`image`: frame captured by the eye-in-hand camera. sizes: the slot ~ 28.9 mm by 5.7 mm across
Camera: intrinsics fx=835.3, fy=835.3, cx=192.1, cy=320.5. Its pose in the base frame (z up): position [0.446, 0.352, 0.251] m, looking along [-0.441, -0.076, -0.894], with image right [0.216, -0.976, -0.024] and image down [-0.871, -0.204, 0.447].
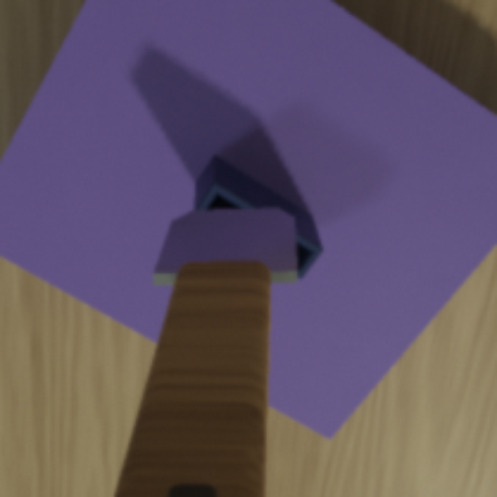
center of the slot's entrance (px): [258, 232]
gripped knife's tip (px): [234, 211]
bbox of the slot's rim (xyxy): [204, 193, 312, 269]
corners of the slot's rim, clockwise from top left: [216, 193], [312, 252], [299, 269], [204, 212]
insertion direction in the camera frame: [0.02, -0.45, 0.89]
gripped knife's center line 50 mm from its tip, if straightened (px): [241, 314]
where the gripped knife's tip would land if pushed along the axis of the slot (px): [232, 174]
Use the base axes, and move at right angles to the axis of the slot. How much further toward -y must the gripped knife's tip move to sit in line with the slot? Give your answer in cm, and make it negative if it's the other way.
+1.01
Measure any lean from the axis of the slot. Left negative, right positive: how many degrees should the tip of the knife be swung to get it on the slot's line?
-4°
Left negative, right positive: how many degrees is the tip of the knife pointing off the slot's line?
4°
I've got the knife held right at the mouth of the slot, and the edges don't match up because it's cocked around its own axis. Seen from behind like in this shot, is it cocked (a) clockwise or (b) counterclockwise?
b
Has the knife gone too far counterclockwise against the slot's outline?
Yes
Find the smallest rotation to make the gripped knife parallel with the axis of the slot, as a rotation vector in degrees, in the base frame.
[4, 1, 0]
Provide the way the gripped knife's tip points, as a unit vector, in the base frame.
[0.02, -0.07, -1.00]
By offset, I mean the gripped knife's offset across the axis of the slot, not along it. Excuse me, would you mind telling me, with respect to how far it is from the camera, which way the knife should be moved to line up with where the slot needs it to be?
Farther from the camera
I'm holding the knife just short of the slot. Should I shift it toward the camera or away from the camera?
I should shift it away from the camera.
